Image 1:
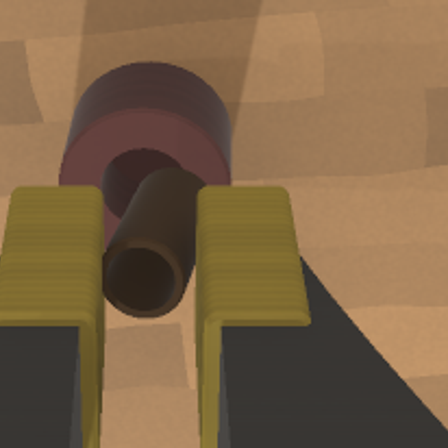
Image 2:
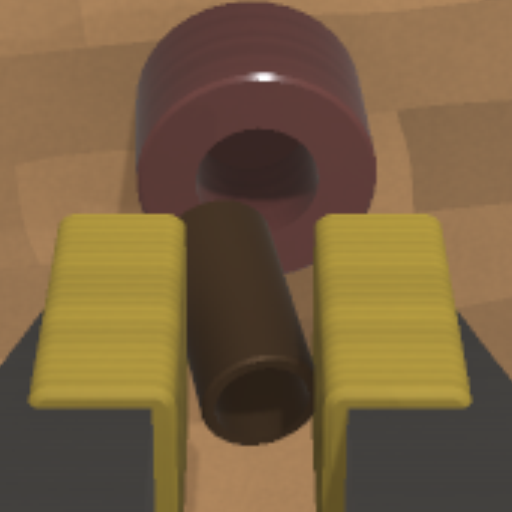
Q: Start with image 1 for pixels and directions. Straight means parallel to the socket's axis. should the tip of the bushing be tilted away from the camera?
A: no

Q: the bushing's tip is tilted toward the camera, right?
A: no

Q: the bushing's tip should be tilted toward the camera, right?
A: yes

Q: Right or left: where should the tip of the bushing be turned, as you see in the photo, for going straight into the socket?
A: left

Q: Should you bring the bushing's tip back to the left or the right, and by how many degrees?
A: The left, 9°

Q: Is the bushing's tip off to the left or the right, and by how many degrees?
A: The right, 9°

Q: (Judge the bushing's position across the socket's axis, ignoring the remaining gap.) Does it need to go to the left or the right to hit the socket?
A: left

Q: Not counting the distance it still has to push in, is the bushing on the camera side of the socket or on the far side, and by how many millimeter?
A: On the camera side, 1.9 mm.

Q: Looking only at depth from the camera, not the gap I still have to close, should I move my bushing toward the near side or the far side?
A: Toward the far side.
